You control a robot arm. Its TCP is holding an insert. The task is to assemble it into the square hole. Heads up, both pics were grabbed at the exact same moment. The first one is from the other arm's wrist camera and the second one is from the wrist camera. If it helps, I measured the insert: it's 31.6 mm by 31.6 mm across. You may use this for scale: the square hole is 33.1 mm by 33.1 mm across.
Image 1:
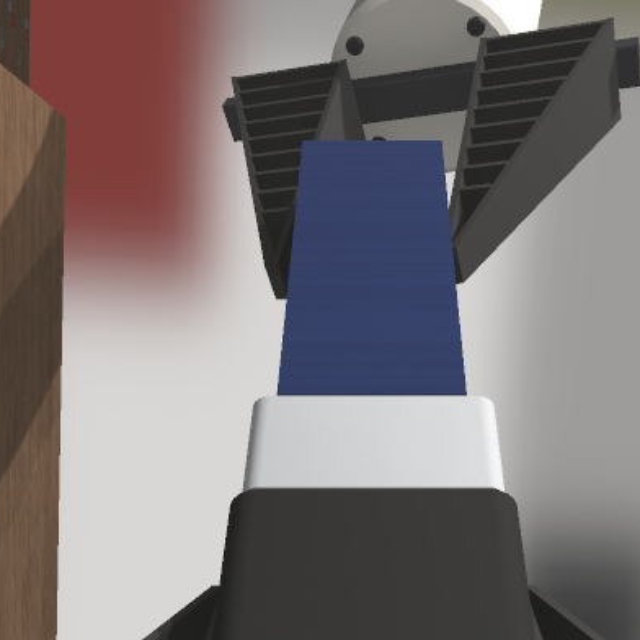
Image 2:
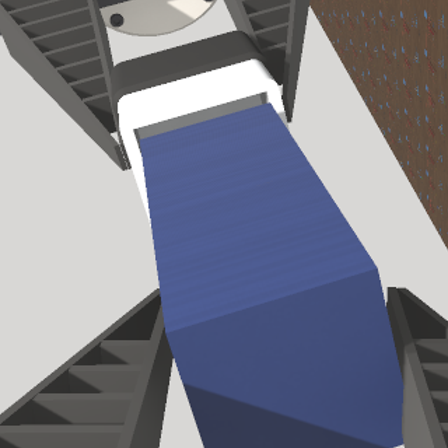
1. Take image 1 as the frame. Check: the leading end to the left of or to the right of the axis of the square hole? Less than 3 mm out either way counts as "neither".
neither
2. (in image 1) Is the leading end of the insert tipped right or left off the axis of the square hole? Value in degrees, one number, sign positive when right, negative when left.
0
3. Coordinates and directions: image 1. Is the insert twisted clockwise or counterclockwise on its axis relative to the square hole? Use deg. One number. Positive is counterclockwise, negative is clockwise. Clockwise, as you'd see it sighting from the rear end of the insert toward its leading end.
0
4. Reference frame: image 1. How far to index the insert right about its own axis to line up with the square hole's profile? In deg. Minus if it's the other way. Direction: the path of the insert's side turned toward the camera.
0
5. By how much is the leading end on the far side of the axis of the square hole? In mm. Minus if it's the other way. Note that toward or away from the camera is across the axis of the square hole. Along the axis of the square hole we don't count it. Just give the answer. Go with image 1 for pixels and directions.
0
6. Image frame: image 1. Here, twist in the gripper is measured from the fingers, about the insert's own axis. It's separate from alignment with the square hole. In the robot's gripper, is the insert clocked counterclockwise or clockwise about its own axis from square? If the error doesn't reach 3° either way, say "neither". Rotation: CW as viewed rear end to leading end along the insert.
Counterclockwise
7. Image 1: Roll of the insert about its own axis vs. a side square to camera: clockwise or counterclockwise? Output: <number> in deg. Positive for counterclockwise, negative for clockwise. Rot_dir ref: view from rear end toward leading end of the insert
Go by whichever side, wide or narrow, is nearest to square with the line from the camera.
0
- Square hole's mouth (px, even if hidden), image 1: (373, 483)
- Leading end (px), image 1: (371, 462)
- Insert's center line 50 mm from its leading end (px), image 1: (372, 299)
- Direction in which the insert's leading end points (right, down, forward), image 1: [0.00, 0.69, -0.72]
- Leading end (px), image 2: (222, 181)
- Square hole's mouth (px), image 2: (218, 172)
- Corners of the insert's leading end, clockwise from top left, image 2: (139, 139), (270, 102), (300, 220), (176, 257)
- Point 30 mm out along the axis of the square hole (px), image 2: (234, 219)
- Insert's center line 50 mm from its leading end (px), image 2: (255, 273)
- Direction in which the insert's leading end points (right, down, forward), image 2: [-0.19, -0.34, 0.92]
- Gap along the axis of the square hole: 6 mm
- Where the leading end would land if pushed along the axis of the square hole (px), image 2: (219, 173)
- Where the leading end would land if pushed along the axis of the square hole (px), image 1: (371, 484)
